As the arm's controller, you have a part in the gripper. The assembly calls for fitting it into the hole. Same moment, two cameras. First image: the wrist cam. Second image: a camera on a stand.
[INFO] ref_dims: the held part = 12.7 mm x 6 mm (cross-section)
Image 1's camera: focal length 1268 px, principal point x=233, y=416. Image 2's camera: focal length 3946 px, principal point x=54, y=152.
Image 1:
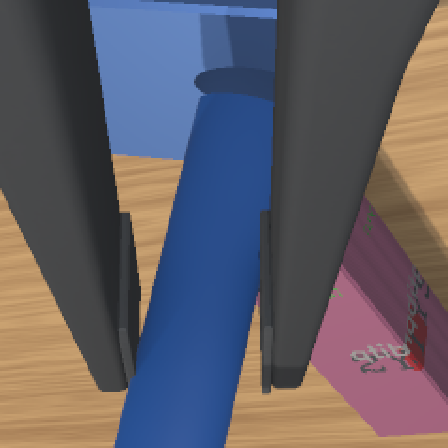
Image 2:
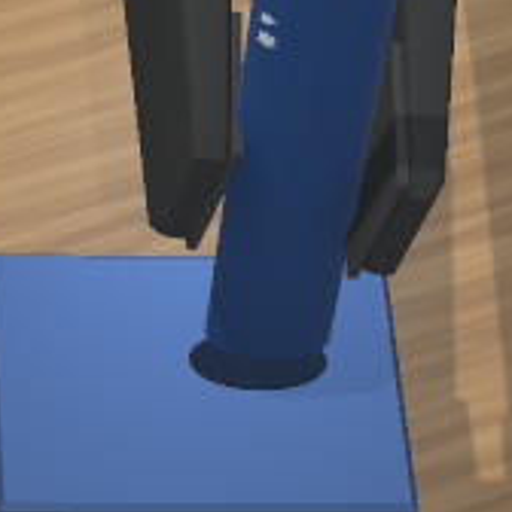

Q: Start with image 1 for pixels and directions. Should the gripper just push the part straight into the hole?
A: No. Tilt the part's rear end 2 deg right and 6 deg toward the camera, pivoting on its tip. Turn it 4 deg counterclockwise, as seen from its rear end. Move the part 0.6 mm away from the camera. Then guide it straight in.
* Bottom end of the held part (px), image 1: x=247, y=108
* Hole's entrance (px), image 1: x=248, y=86
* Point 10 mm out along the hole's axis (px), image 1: x=236, y=150
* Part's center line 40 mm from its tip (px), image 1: x=179, y=400
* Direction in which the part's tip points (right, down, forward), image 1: [0.20, -0.93, 0.31]
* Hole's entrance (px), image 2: x=258, y=360
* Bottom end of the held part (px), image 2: x=267, y=333
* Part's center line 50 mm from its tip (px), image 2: x=315, y=49
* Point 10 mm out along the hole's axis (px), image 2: x=271, y=301
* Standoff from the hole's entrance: 3.9 mm
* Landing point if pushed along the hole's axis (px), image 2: x=262, y=356
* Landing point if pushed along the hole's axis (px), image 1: x=251, y=84
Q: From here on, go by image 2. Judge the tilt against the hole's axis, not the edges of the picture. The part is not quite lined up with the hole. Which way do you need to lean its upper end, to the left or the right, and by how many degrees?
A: To the right, 2°
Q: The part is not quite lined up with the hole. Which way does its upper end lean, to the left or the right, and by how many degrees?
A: To the left, 2°
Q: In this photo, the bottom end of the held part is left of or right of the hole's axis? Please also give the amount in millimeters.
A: Right, 0.4 mm
